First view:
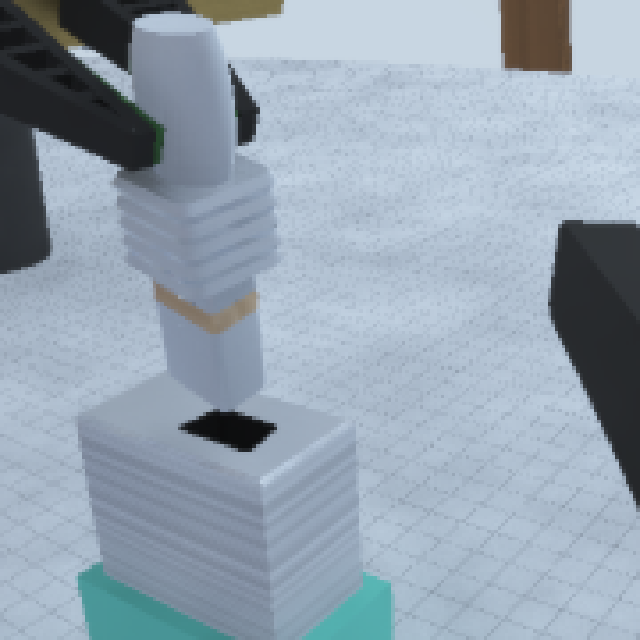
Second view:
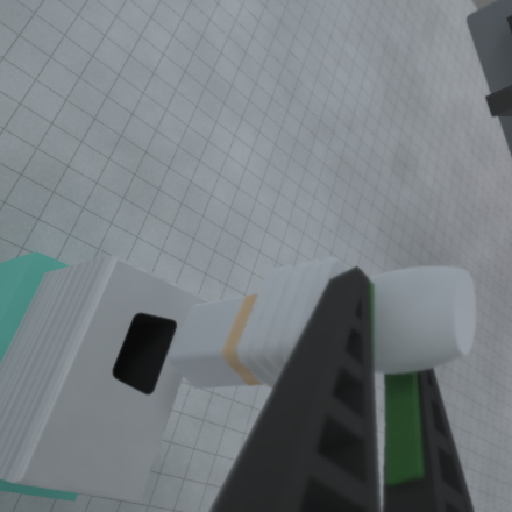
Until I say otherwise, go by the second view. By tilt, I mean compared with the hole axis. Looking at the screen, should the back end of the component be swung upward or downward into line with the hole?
downward
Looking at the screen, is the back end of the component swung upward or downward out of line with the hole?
upward
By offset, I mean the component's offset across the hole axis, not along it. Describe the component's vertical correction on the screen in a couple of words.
Move it down
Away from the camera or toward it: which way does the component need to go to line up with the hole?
toward
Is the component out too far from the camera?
Yes
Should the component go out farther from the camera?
No
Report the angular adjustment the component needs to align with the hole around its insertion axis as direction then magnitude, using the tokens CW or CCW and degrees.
CCW 12
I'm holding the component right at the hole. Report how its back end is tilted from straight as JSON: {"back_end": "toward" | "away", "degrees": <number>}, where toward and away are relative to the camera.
{"back_end": "away", "degrees": 9}
